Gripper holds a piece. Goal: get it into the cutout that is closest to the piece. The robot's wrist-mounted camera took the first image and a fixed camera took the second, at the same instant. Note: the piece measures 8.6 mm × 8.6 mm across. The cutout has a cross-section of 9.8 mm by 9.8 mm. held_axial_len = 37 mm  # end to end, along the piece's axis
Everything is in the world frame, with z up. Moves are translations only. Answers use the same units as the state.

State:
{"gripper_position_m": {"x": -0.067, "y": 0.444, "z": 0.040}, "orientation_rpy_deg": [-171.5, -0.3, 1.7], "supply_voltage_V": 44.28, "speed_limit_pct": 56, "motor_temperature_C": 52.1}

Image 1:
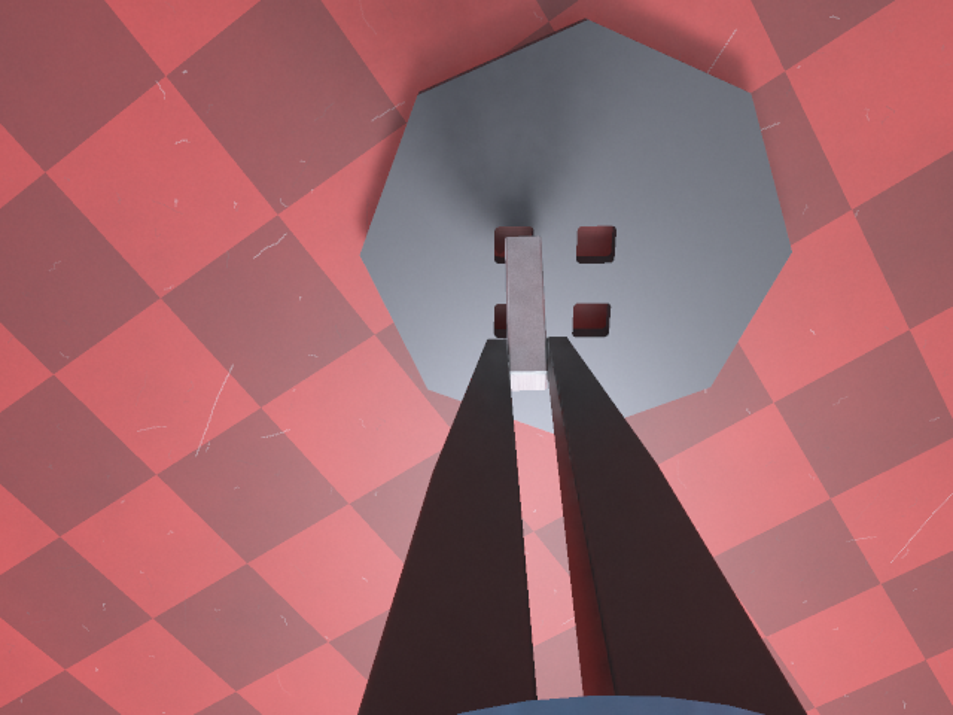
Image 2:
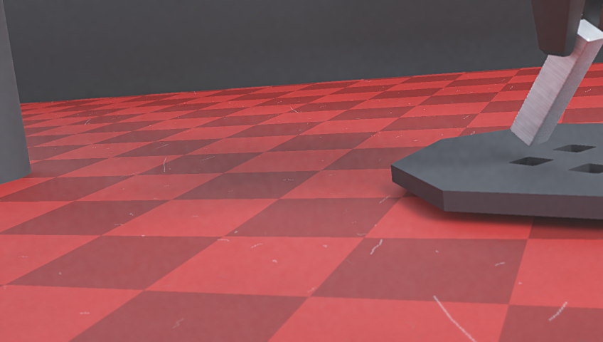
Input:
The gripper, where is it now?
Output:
{"x": -0.067, "y": 0.444, "z": 0.040}
